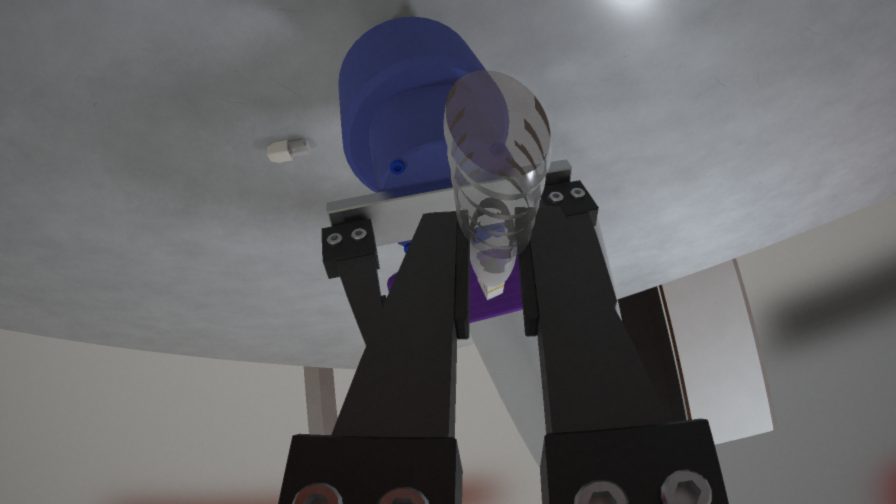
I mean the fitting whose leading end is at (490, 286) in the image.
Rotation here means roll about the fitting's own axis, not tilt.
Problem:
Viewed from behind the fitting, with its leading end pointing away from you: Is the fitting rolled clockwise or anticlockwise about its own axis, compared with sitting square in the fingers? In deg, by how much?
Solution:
23 deg anticlockwise
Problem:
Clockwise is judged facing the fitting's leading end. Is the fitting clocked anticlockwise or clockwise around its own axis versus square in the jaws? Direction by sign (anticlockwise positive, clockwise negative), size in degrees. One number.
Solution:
-23
